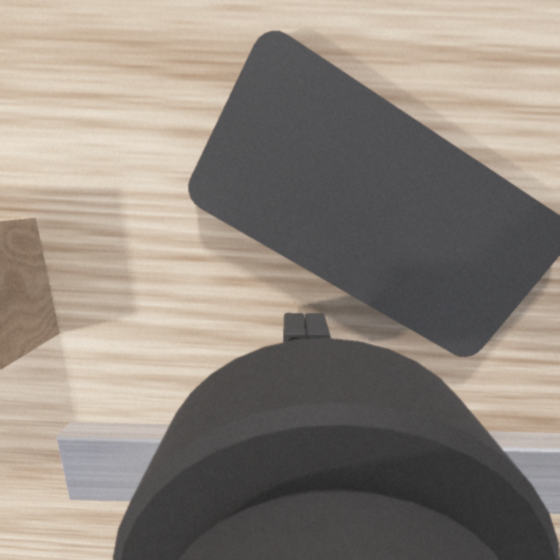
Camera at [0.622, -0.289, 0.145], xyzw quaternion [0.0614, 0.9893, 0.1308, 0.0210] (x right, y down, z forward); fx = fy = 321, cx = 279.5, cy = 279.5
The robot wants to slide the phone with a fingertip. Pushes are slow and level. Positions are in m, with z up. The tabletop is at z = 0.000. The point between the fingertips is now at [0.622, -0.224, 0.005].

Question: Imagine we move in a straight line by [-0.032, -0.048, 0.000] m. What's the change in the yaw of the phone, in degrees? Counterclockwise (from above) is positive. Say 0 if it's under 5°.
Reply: 0

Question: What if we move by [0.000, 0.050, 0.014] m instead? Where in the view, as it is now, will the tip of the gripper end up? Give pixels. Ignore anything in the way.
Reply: [316, 444]
